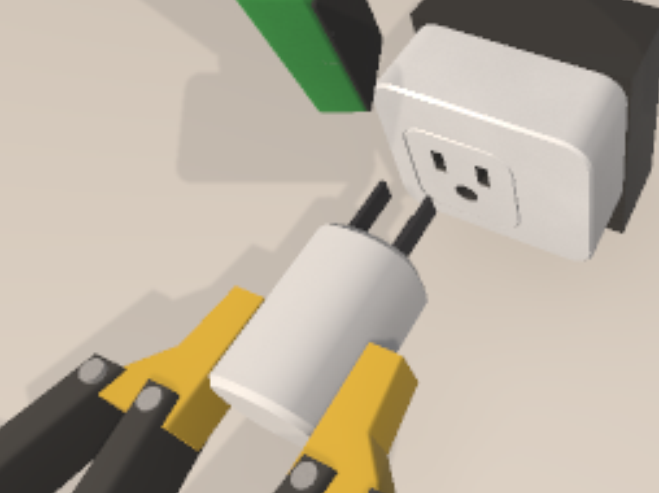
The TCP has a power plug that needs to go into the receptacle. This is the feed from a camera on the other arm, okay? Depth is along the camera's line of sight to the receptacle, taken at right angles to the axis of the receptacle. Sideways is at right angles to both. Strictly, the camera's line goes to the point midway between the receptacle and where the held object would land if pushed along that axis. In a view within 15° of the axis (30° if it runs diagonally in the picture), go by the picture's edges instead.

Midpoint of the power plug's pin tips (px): x=414, y=207
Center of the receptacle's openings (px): x=463, y=180
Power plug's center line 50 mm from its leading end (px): x=287, y=397
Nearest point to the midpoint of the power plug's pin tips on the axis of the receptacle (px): x=435, y=224
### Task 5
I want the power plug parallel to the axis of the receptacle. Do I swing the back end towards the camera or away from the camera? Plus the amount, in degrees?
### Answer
0 degrees
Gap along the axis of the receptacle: 14.3 mm
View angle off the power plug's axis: 67 degrees
